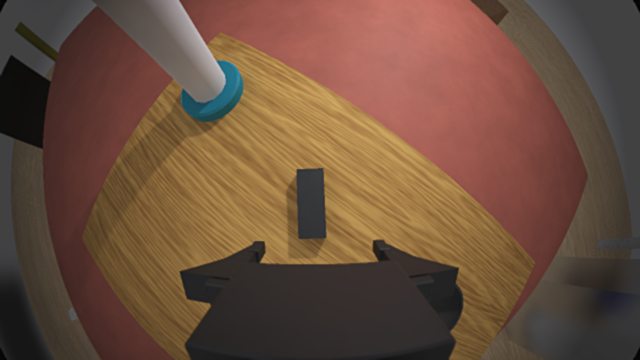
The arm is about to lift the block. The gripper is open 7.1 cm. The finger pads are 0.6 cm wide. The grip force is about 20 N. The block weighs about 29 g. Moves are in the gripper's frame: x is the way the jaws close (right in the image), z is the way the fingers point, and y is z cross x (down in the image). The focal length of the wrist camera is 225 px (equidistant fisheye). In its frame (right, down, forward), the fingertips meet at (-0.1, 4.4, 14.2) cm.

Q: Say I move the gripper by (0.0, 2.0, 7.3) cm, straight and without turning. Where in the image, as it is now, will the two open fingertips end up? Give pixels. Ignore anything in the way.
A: (283, 237) and (354, 236)

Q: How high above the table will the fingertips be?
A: 2.5 cm

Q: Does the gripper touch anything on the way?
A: No.
